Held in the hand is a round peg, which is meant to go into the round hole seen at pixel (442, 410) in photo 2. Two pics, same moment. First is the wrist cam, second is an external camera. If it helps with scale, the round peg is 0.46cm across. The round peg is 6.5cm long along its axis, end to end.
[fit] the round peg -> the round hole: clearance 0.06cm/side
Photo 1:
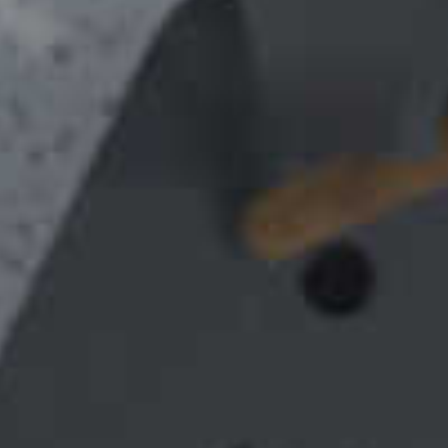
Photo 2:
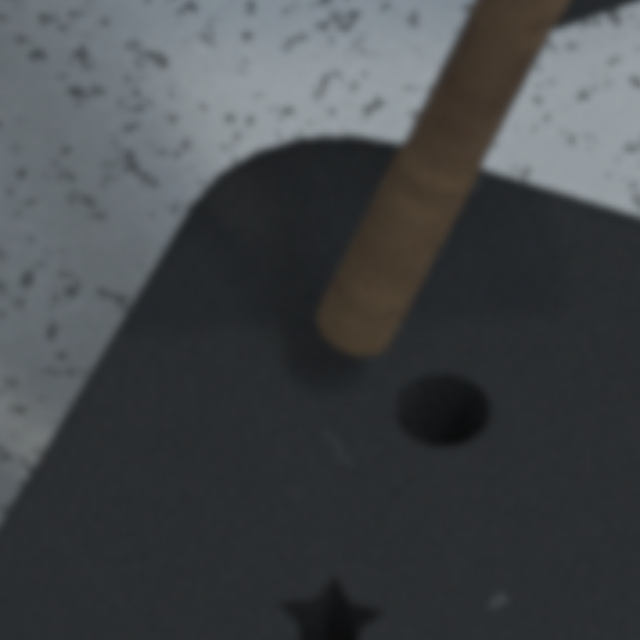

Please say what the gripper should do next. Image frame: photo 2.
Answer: Swing the round peg's top 18° left and 3° towards the camera, pivoting on its lower end. Shift the round peg 5 mm right and 2 mm towards the camera. Then slide it straight in.
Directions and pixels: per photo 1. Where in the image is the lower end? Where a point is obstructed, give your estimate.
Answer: (271, 229)
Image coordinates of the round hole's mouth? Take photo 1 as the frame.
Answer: (338, 279)
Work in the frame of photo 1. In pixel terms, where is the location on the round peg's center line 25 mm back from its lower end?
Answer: (406, 160)
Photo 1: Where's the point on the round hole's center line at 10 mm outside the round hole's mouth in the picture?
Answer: (346, 259)
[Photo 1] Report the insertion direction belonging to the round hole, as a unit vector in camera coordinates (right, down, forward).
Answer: [0.00, -0.07, 1.00]
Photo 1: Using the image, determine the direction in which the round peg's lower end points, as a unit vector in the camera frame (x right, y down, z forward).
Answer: [-0.31, -0.05, 0.95]
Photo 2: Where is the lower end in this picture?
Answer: (353, 328)
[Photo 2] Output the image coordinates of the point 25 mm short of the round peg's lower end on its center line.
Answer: (504, 32)
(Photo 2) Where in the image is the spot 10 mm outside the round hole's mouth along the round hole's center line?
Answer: (449, 299)
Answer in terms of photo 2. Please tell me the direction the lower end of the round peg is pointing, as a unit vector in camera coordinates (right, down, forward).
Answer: [-0.22, 0.61, 0.76]
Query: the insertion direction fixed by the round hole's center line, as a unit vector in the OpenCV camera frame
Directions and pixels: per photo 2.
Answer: [0.09, 0.62, 0.78]
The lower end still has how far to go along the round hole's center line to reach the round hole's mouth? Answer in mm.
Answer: 4 mm
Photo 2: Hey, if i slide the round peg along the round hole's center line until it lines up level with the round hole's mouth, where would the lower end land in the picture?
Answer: (351, 374)
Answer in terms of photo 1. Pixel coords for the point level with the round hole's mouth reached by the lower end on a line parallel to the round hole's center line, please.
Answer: (269, 238)
